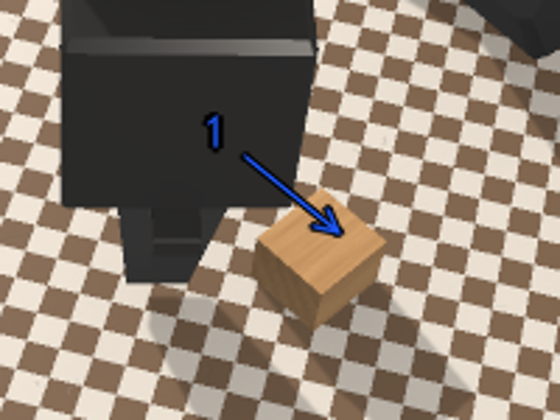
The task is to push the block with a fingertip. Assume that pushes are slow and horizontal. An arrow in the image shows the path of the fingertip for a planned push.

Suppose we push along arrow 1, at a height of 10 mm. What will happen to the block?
It slides, and turns clockwise by about 45° (seen from above).
